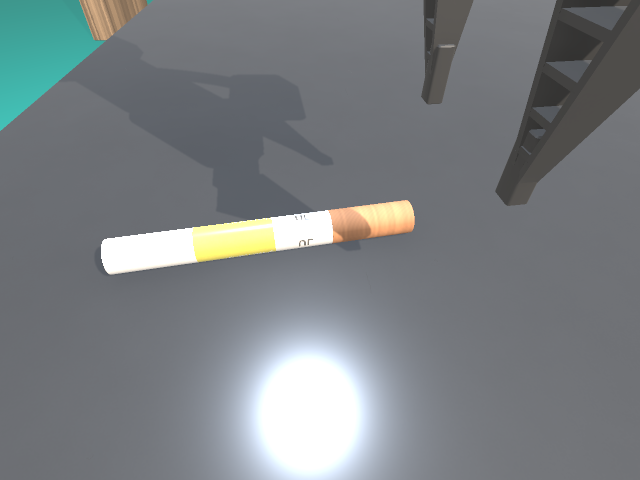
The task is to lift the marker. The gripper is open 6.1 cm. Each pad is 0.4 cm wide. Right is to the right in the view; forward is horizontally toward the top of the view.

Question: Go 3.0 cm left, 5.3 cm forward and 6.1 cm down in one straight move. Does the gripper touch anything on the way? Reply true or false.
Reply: true
